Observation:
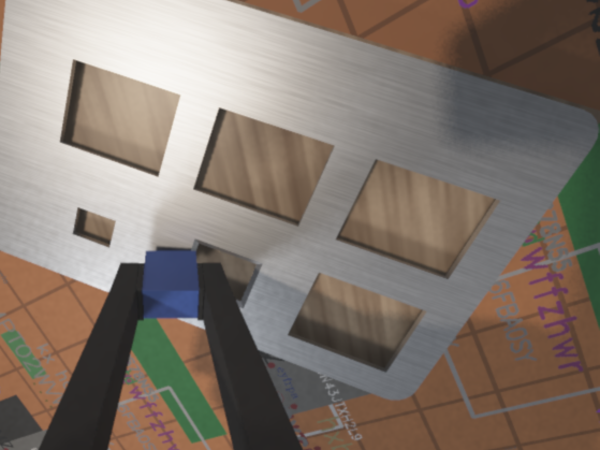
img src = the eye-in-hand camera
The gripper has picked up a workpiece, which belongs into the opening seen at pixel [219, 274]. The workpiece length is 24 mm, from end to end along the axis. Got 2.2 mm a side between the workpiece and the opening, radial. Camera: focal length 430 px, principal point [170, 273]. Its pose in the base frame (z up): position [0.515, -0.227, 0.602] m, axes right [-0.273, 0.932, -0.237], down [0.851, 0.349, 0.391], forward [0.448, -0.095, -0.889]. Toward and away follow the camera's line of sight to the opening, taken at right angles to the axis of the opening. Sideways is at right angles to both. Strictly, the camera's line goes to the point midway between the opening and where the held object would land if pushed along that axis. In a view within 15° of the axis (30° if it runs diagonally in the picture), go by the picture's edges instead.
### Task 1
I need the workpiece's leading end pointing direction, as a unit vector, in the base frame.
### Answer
[-0.14, -0.28, -0.95]
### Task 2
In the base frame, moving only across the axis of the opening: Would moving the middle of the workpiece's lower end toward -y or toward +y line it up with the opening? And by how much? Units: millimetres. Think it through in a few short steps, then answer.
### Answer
Move to the right ≈ 18.3 mm, along [0.11, 0.99, 0.00]
Move further from the camera ≈ -3.3 mm, along [0.99, -0.11, 0.00]
y: 18.3 × 0.99 + -3.3 × -0.11 = 18.5 mm
So: 18.5 mm +y
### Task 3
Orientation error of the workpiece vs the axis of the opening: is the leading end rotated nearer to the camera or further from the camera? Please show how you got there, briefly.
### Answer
Leading end at [170, 263]
20 mm back along its center line: [170, 297]
If it were straight, that would be at [156, 286]
The difference has a component of 5.9 px further from the camera
At about 2.6 px/mm, that's 5.9 / 2.6 = 2.3 mm
Its back end leans asin(2.3 / 20) = 7° that way, so its leading end points nearer to the camera
So: nearer
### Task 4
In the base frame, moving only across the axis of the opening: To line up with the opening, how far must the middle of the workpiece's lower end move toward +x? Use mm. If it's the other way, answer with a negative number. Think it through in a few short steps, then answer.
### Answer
Move to the right ≈ 18.3 mm, along [0.11, 0.99, 0.00]
Move further from the camera ≈ -3.3 mm, along [0.99, -0.11, 0.00]
x: 18.3 × 0.11 + -3.3 × 0.99 = -1.3 mm
So: -1.3
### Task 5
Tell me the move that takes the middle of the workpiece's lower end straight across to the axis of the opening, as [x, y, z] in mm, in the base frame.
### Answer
[-1.4, 18.5, 0.0]
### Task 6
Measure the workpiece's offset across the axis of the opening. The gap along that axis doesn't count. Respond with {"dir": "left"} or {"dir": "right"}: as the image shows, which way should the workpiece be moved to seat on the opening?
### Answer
{"dir": "right"}
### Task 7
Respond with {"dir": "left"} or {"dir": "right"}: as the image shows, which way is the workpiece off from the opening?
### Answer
{"dir": "left"}
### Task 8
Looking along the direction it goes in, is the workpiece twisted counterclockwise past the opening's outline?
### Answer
Yes.
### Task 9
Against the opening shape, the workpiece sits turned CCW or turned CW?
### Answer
CCW
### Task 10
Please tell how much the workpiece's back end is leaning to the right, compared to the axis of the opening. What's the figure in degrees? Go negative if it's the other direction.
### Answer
17
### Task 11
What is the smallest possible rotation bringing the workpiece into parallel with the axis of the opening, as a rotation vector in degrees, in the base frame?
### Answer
[17, -8, 0]
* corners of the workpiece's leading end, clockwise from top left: [145, 250], [195, 250], [194, 276], [146, 276]
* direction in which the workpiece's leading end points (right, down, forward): [0.00, -0.59, 0.81]
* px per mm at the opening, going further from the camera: 2.4
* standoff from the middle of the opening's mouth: 3.5 mm
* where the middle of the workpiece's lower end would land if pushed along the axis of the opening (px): [172, 260]
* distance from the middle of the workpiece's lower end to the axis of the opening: 18.6 mm
